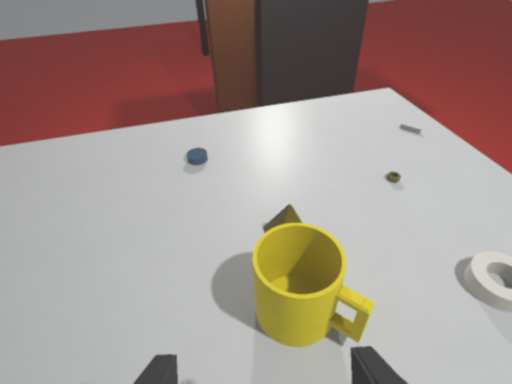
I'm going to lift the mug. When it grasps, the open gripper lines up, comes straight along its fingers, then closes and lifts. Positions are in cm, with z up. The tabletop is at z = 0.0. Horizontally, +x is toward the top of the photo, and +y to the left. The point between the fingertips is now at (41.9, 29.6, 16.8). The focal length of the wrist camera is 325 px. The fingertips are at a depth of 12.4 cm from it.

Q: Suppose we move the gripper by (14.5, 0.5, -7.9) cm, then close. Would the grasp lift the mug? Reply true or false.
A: false
